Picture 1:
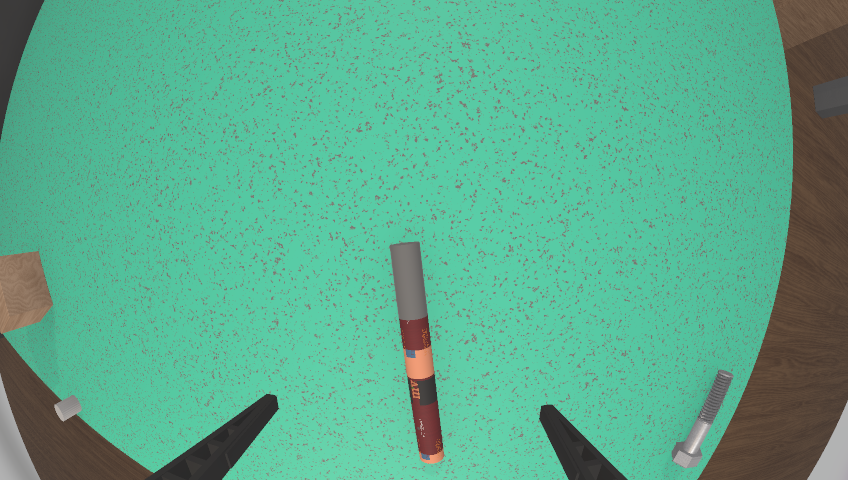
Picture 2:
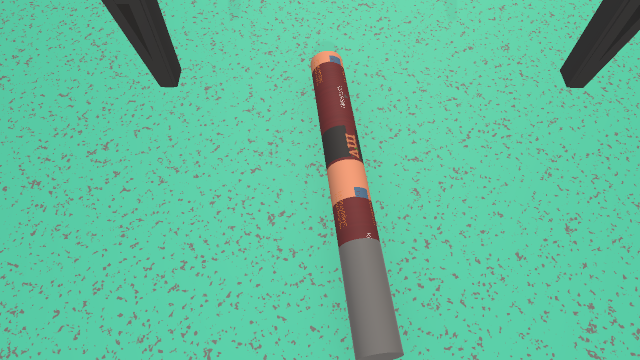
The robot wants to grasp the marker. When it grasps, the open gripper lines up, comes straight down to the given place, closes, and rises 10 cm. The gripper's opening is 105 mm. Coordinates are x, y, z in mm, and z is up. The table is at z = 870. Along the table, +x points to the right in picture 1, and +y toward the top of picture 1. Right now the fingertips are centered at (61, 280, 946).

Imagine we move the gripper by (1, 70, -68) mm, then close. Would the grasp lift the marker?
No

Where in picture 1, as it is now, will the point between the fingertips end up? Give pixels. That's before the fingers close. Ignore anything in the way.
(416, 224)

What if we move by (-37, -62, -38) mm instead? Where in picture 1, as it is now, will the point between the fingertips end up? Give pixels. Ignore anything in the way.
(348, 461)

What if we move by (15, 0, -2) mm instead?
(445, 412)

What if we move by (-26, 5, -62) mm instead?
(367, 343)

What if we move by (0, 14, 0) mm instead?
(405, 385)
